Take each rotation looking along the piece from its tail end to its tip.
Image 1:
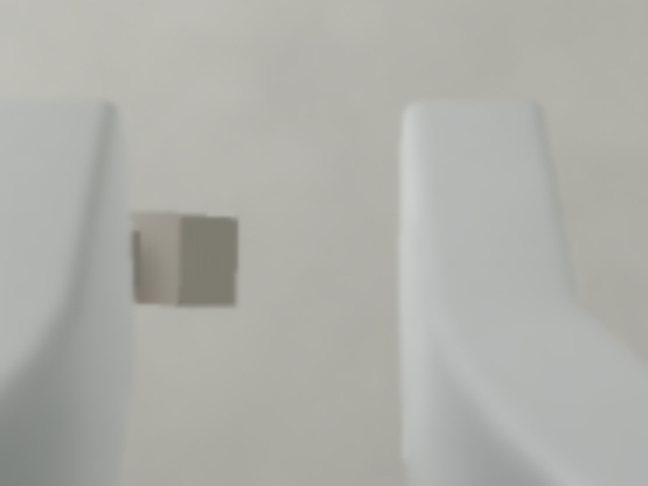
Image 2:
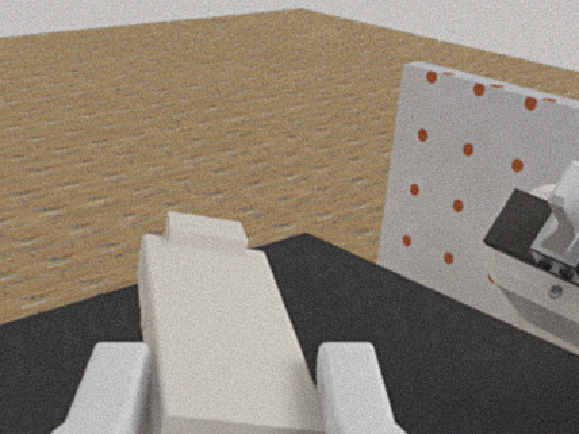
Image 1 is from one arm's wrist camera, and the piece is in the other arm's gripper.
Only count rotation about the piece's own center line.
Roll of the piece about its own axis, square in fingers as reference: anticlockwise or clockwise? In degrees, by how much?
Clockwise, 12°
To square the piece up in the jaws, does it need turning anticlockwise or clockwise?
Anticlockwise
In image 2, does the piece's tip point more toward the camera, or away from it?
Away
